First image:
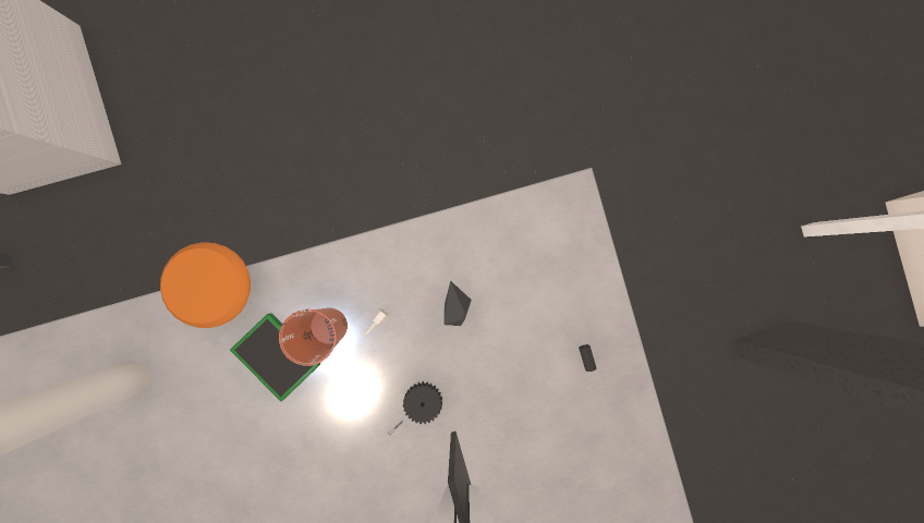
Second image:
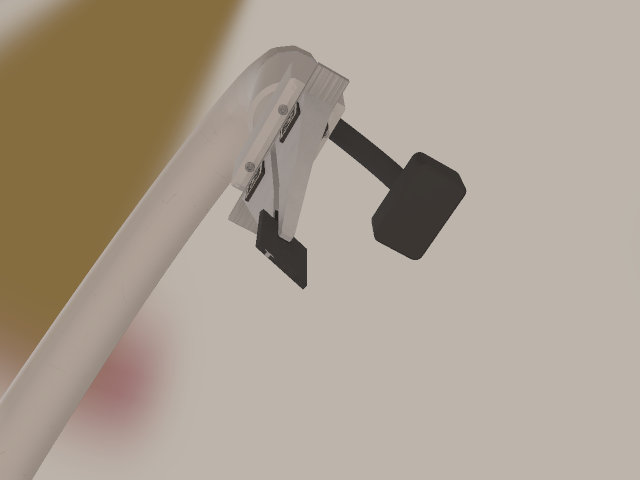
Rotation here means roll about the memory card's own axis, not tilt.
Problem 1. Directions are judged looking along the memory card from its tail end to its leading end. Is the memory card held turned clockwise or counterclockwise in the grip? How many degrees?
16° counterclockwise

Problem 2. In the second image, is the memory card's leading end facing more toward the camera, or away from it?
Toward

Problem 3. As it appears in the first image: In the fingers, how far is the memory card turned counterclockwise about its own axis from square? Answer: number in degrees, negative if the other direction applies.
16

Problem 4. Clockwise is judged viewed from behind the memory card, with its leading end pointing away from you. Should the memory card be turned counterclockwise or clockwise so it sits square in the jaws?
Clockwise

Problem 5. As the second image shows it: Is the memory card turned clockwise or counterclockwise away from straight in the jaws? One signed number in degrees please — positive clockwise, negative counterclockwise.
16
